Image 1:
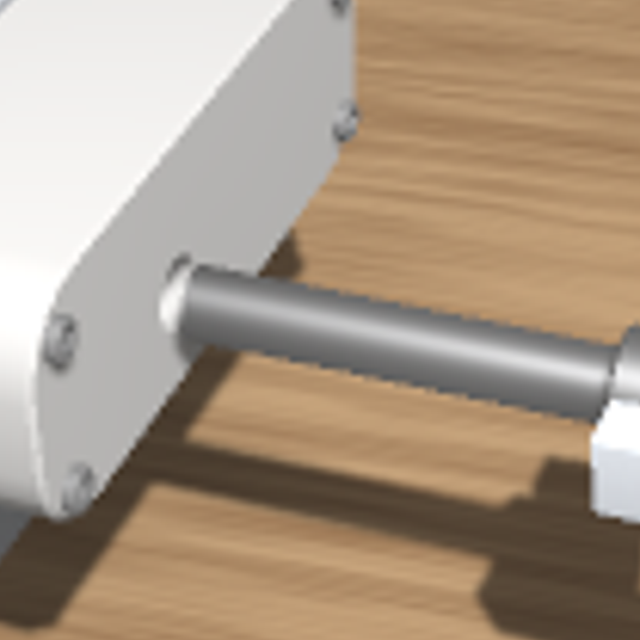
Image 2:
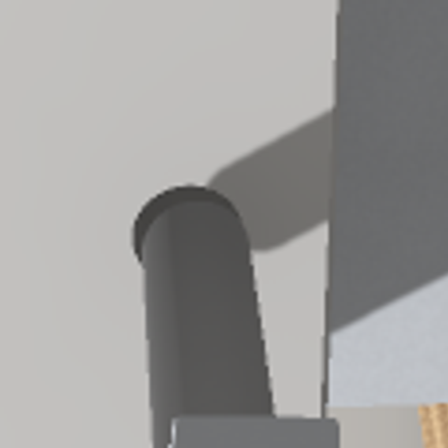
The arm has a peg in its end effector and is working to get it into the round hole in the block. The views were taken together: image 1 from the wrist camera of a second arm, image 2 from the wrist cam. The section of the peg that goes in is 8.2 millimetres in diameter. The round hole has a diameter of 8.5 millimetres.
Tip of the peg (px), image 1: (195, 302)
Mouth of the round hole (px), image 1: (178, 293)
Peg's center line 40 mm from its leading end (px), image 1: (564, 376)
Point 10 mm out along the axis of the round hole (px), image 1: (265, 311)
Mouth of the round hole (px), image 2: (187, 235)
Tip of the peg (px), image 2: (195, 250)
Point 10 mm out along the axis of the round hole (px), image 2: (191, 302)
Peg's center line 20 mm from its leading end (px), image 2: (209, 385)
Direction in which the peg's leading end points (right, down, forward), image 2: [-0.15, -0.22, 0.96]
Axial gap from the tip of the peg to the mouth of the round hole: 2.0 mm
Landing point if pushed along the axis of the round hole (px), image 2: (195, 237)
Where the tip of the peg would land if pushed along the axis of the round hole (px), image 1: (177, 298)
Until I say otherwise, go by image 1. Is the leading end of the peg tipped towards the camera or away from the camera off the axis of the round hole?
Towards
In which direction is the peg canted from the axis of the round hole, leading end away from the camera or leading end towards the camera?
Towards
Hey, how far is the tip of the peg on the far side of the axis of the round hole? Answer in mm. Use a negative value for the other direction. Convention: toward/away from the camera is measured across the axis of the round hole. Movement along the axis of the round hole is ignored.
+0.2
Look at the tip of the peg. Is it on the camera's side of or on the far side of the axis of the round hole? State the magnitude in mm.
Far side, 0.2 mm
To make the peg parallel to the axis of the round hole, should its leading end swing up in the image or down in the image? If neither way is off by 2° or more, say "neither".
neither
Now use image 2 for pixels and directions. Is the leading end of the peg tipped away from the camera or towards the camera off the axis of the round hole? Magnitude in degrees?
Away, 2°
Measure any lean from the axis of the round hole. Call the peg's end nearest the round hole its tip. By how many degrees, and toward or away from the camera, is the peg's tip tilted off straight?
2 degrees, away from the camera.
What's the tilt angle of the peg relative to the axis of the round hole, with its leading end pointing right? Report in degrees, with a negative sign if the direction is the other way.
-1
